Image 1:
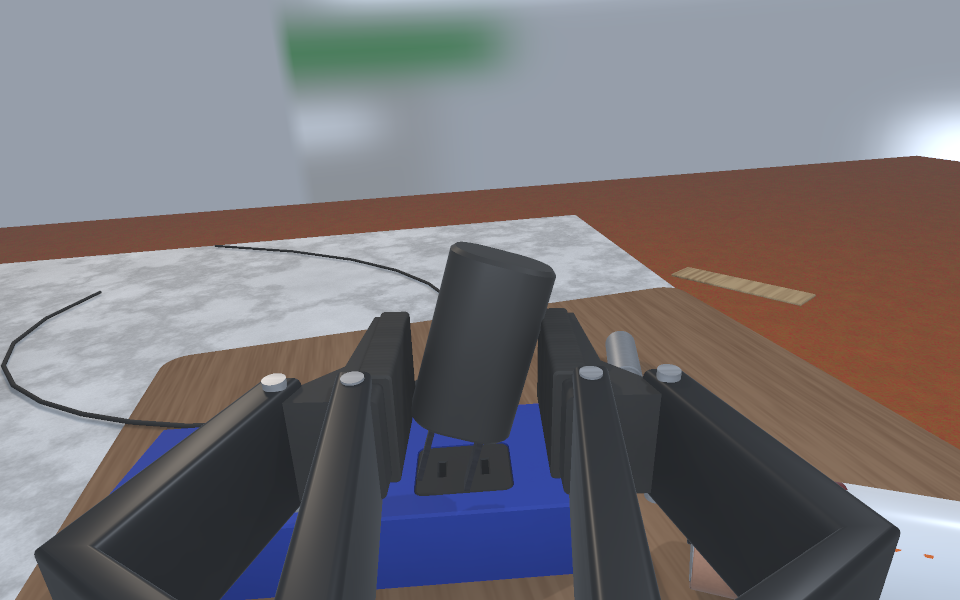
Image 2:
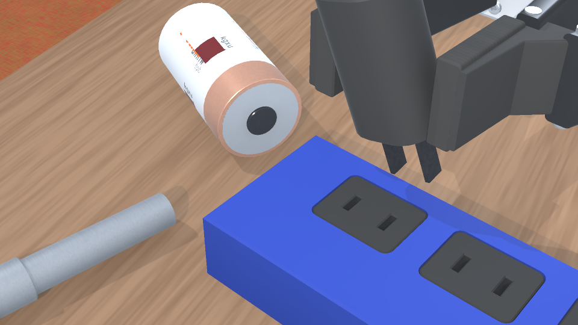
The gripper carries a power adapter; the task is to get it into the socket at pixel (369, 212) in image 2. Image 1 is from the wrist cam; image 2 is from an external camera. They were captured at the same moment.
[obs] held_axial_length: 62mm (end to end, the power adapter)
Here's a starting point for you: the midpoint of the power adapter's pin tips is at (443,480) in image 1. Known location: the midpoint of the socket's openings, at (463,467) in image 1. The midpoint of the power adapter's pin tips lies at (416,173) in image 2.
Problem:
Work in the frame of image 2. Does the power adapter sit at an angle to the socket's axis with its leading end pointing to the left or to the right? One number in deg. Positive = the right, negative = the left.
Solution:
19.0
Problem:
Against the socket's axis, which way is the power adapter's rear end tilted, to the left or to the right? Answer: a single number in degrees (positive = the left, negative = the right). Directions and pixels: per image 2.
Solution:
19.0
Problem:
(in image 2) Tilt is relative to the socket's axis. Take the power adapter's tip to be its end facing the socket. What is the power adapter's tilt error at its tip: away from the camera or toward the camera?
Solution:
The tip is off by 3.4° toward the camera.
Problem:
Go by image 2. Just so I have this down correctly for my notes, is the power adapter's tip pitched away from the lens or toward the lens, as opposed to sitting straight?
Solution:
Toward
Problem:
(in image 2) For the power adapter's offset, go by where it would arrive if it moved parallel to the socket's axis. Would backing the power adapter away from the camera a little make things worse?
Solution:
Yes
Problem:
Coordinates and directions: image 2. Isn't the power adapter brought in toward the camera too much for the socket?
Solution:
No
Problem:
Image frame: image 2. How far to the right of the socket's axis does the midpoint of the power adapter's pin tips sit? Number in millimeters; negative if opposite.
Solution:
12.0
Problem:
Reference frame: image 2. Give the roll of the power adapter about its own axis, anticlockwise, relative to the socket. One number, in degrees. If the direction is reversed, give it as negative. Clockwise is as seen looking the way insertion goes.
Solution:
-2.1
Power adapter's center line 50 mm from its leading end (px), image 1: (491,303)
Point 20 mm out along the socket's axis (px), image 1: (458,408)
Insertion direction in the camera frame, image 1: [0.05, 0.94, 0.35]
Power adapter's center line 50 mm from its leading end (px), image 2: (374,21)
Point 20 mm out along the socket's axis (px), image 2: (375,159)
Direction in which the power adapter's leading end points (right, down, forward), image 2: [0.30, 0.80, 0.51]
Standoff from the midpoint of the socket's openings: 7.9 mm
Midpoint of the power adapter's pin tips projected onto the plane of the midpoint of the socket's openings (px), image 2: (413,193)
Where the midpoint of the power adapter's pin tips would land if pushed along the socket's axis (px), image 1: (445,504)
